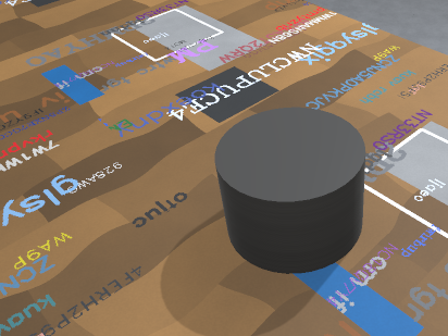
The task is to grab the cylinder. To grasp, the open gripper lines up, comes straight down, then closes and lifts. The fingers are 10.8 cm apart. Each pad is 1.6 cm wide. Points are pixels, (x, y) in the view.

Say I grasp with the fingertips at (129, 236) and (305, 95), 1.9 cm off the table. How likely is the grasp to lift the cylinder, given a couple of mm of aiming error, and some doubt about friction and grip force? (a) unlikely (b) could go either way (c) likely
a
